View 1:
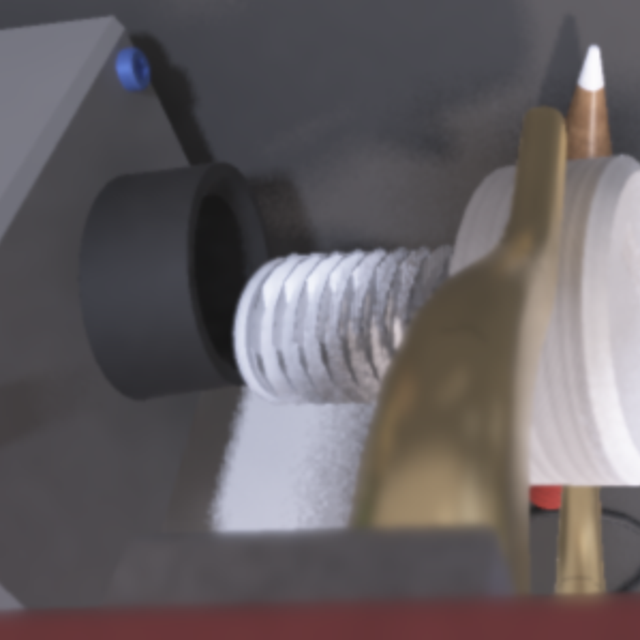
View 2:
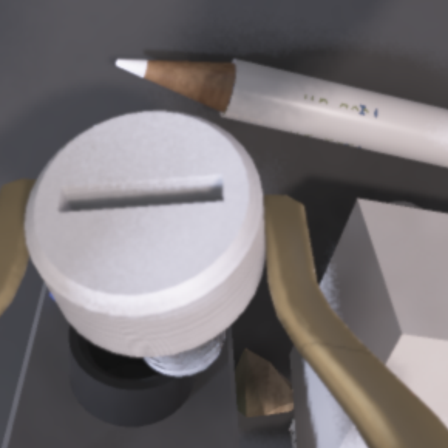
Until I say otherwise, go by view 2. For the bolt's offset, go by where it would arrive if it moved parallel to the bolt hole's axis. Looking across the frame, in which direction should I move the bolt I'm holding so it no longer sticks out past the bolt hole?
To the left.
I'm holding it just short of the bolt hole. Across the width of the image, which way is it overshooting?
To the right.
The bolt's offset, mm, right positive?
10.0 mm
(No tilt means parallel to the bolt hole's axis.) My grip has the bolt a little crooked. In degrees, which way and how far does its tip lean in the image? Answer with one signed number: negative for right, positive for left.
-10.5°
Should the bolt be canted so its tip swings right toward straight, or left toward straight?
Left
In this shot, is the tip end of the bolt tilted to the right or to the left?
It's tilted to the right.
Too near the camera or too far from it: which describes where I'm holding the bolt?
Too near the camera.
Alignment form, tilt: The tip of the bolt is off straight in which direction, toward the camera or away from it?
The tip is off straight by 17.5° away from the camera.
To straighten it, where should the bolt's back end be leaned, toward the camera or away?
It should be leaned away from the camera.
